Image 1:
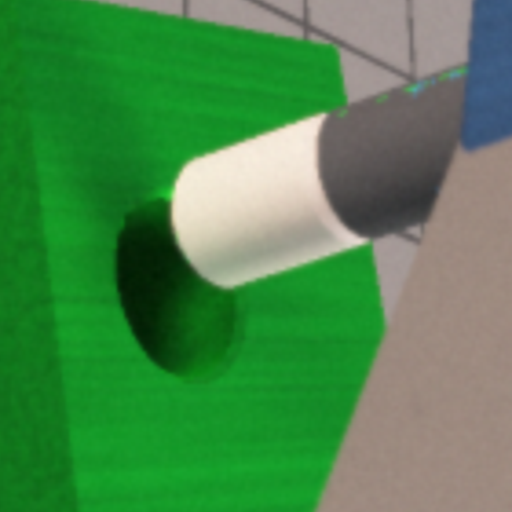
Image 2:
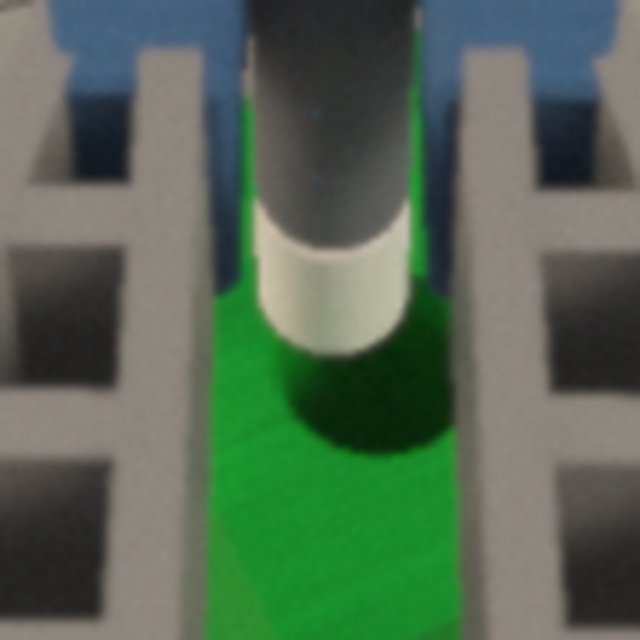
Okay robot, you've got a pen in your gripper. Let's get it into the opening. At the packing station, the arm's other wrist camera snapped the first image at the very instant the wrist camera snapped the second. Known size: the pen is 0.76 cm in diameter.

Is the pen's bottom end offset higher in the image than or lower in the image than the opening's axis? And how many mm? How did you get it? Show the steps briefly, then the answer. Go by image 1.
Leading end at (204, 226), opening at (183, 284)
Gap along the axis ≈ 3.3 mm
Pushed straight in, it lands at (161, 241)
Its miss has a component of 47.9 px up in the image
Scale that way ≈ 17.24 px/mm
Offset = 47.9 / 17.24 = 2.8 mm
Final answer: higher, 2.8 mm
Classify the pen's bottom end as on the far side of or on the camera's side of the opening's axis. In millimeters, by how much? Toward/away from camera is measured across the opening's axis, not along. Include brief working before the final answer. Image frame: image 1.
Image 1: leading end at (204, 226), opening at (183, 284)
Image 2: leading end at (332, 294), opening at (378, 354)
Let g be the gap along the axis, d the offset away from image 1's camera, and s the offset downward in image 1
s ≈ -2.8 mm
In image 1 it looks 2.1 mm out along the axis: 0.79 g + 0.62 d + 0.01 s = 2.1
In image 2 it looks -2.4 mm across the axis (right is positive): 0.74 d + 0.67 s = -2.4
Solving: g = 3.2 mm, d = -0.7 mm
Final answer: camera's side, 0.7 mm
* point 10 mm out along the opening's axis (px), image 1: (317, 238)
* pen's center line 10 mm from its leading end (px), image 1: (340, 179)
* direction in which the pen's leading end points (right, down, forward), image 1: [-0.84, 0.35, 0.41]
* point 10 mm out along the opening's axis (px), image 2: (380, 256)
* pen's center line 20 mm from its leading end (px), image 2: (332, 83)
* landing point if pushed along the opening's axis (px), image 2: (332, 325)
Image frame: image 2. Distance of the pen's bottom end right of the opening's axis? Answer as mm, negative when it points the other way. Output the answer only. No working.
-2.4
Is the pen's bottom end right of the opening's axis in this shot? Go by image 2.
no
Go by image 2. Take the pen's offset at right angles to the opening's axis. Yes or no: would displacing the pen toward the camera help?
Yes
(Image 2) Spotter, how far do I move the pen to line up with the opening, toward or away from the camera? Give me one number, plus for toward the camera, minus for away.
+1.6 mm
